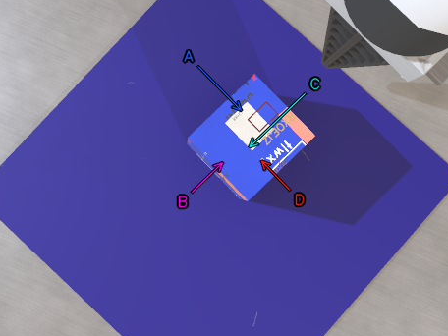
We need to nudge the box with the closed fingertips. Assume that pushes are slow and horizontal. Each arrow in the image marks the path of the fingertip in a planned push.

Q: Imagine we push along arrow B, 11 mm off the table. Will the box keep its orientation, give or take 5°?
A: Yes
